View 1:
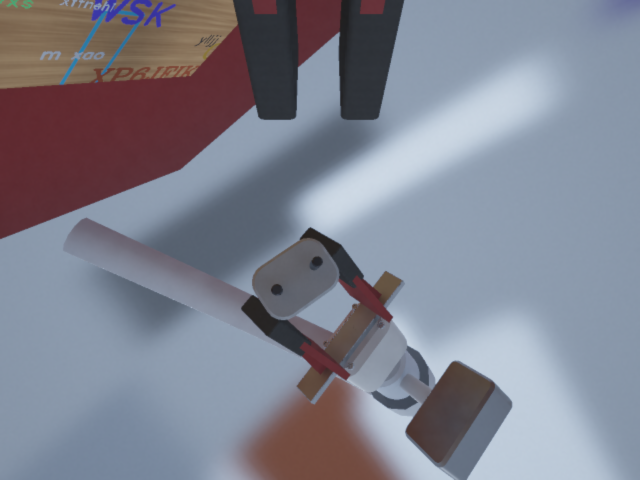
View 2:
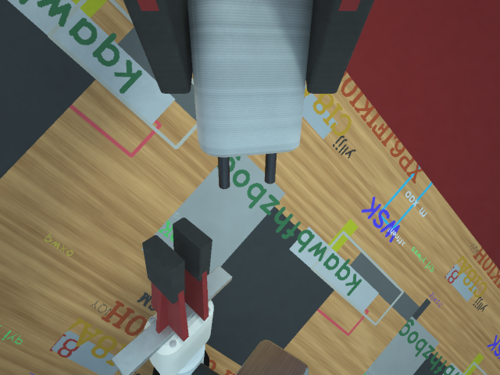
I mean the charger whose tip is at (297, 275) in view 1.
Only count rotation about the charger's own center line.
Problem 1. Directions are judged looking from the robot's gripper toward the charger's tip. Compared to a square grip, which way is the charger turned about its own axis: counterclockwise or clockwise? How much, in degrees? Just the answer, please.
16° counterclockwise
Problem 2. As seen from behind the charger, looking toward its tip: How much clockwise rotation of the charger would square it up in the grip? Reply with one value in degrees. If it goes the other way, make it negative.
16
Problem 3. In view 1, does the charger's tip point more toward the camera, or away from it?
Toward
